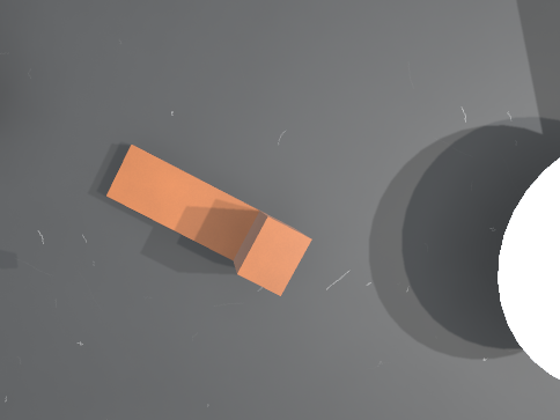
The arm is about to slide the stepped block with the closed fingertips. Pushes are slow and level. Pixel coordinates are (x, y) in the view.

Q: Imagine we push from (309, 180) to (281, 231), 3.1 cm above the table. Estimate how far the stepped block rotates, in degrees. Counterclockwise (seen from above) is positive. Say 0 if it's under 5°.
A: -10
